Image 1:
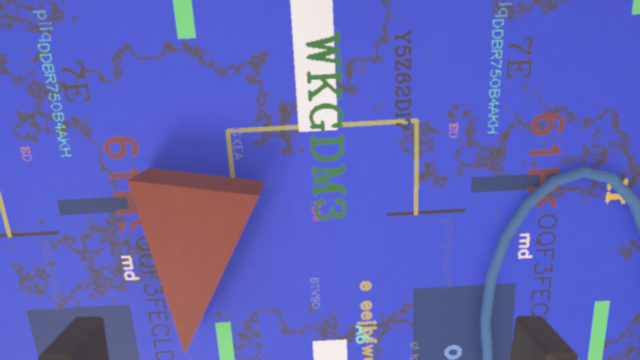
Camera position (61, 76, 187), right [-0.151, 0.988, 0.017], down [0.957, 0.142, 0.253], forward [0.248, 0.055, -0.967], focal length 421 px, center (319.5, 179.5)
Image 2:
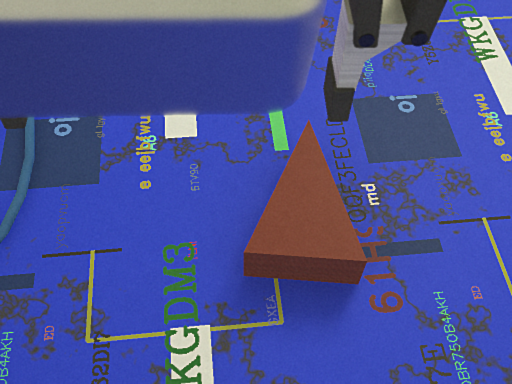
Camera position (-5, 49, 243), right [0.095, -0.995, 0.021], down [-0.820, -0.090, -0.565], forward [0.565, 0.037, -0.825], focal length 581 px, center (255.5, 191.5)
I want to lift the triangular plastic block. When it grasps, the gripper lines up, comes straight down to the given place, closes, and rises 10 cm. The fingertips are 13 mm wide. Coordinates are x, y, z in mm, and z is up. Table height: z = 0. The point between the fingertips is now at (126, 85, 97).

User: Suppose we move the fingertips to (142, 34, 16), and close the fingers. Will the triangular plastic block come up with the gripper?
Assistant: Yes.

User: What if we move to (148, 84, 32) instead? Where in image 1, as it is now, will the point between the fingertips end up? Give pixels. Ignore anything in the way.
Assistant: (302, 290)

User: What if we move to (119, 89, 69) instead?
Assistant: (328, 269)

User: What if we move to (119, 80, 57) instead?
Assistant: (301, 247)
